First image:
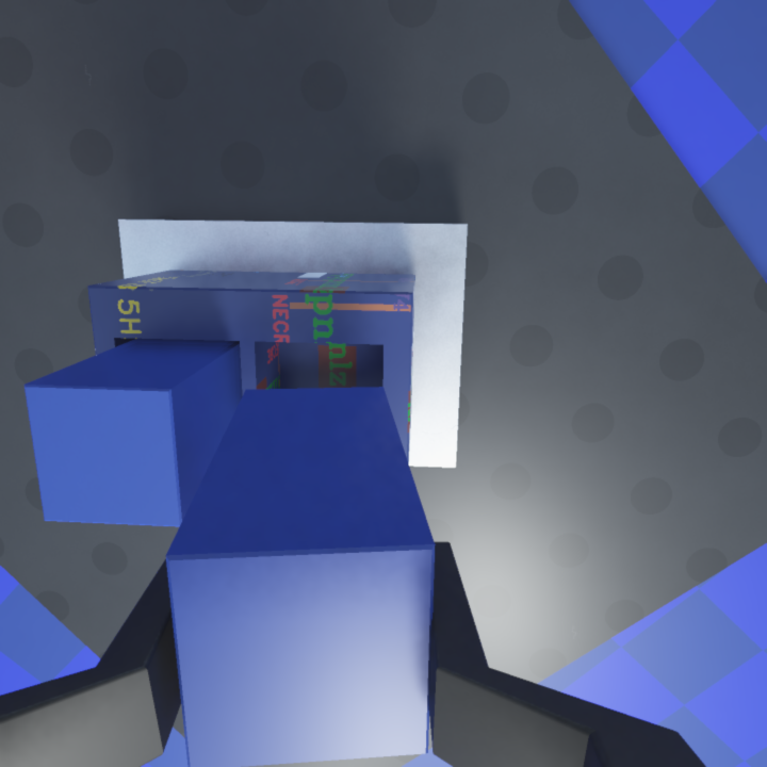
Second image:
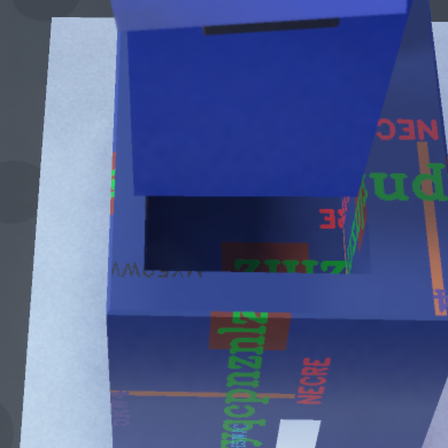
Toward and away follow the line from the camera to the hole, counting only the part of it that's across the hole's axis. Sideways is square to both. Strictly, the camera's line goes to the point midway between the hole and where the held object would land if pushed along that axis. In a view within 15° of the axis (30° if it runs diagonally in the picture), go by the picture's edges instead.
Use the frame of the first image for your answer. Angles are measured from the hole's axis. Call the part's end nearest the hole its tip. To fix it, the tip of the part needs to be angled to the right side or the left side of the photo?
It needs to be angled to the right side.

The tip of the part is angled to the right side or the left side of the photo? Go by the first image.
It is angled to the left side.

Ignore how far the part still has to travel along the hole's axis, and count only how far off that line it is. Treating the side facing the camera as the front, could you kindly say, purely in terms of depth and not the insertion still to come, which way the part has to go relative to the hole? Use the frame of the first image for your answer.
Toward the front

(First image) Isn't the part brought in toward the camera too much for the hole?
No

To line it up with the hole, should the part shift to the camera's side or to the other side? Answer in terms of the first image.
the camera's side

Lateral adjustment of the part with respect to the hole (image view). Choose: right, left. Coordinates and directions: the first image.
Left
